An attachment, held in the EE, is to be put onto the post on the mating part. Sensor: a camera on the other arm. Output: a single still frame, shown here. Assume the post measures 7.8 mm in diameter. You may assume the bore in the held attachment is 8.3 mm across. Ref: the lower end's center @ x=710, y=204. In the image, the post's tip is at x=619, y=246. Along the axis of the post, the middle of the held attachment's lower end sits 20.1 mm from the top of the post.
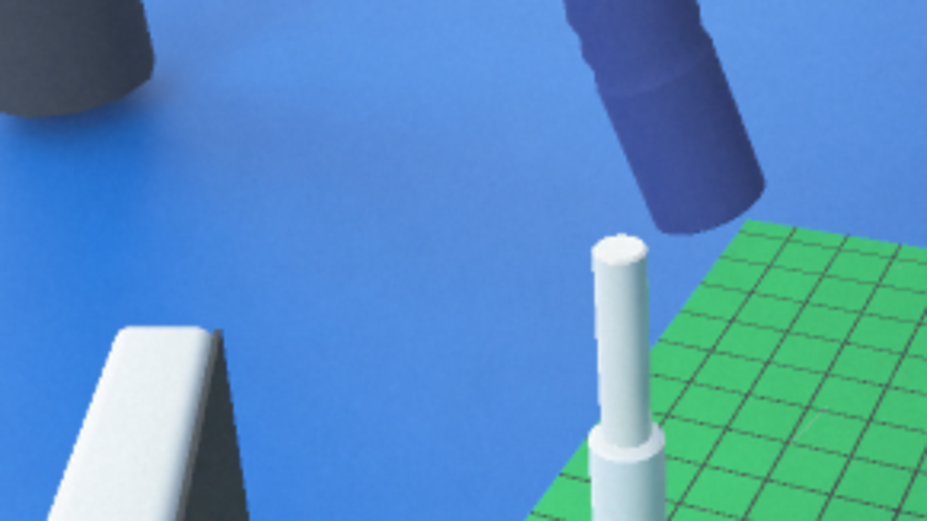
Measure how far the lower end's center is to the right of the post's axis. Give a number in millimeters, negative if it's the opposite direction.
+12.0
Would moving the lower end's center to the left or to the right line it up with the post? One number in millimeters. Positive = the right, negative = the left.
-12.0
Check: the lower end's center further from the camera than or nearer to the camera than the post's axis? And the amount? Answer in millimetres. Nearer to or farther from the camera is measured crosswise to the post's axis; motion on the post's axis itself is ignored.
Nearer, 25.6 mm
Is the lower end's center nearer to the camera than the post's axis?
Yes
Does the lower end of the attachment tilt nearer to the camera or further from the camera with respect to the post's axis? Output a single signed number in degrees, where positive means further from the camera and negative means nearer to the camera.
-2.9
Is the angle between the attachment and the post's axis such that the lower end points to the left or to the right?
Right
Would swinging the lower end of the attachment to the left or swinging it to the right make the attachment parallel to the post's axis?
Left
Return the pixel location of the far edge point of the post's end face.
x=620, y=235
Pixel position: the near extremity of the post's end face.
x=619, y=258
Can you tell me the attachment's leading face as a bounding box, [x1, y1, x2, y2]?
[655, 172, 766, 236]
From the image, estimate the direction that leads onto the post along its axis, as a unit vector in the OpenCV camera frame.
[0.08, 0.80, 0.59]
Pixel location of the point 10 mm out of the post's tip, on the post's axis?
x=617, y=184
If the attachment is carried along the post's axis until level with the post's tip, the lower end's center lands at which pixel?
x=709, y=342
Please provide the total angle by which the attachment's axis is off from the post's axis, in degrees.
20.2 deg
